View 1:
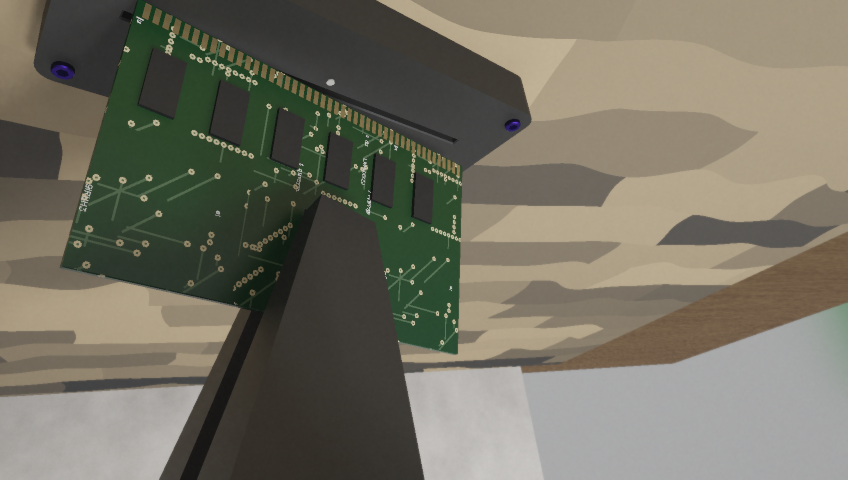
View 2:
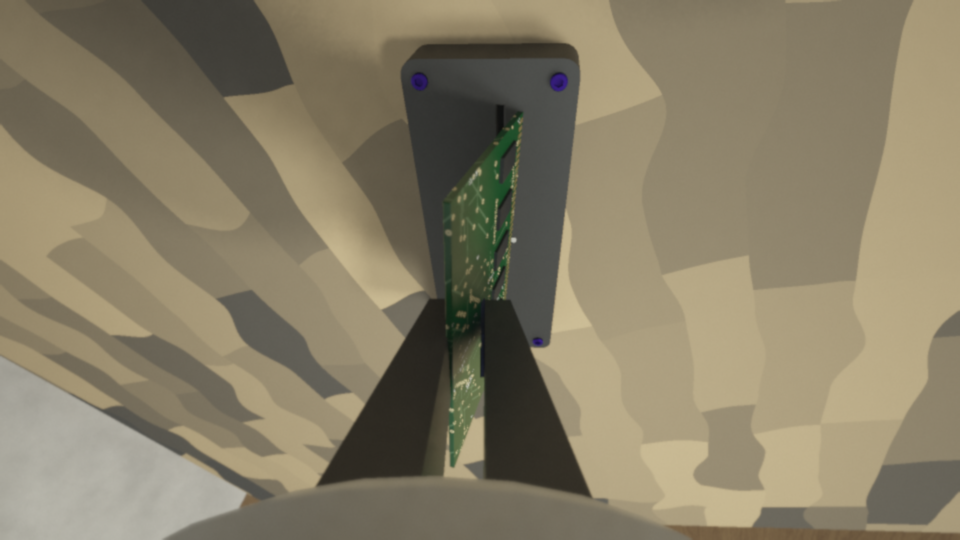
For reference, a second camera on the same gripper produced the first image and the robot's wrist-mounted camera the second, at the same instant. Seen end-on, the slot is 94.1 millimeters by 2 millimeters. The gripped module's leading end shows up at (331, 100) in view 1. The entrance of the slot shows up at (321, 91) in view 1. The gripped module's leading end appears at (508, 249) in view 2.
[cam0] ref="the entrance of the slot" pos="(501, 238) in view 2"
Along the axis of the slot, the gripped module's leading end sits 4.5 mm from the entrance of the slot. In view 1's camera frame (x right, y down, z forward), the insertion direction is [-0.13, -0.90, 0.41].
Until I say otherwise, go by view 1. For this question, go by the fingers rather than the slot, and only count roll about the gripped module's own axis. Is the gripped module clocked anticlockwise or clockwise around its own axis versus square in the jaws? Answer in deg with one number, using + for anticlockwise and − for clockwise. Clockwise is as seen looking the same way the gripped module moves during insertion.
-1

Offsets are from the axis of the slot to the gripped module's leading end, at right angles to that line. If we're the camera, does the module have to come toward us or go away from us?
away from us

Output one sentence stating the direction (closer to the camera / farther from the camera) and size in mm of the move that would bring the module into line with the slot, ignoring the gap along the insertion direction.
Move it 1.8 mm farther from the camera.

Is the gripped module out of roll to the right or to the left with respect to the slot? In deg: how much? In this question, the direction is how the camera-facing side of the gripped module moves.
right, 3°

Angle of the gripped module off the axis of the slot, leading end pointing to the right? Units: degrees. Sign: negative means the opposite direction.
10

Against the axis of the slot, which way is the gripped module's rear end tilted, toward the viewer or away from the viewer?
away

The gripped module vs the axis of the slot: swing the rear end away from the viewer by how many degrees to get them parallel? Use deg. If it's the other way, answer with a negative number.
-5

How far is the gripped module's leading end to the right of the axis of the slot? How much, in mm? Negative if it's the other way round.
2.3
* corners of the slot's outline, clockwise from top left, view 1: (134, 15), (452, 138), (448, 141), (131, 22)
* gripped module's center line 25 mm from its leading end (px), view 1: (320, 190)
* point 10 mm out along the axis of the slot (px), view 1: (324, 123)
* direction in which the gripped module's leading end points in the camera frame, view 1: [0.05, -0.93, 0.36]
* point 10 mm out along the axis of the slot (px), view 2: (498, 257)
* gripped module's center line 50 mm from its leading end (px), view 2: (458, 353)
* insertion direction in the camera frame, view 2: [0.14, -0.67, 0.73]
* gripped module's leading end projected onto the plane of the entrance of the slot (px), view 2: (509, 241)
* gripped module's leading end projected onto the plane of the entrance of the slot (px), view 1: (330, 85)

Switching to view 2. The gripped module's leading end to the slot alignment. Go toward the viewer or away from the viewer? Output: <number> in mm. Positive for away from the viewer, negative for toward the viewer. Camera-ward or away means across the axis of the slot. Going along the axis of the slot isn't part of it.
-0.5

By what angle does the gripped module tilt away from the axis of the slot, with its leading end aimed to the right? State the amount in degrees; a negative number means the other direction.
10
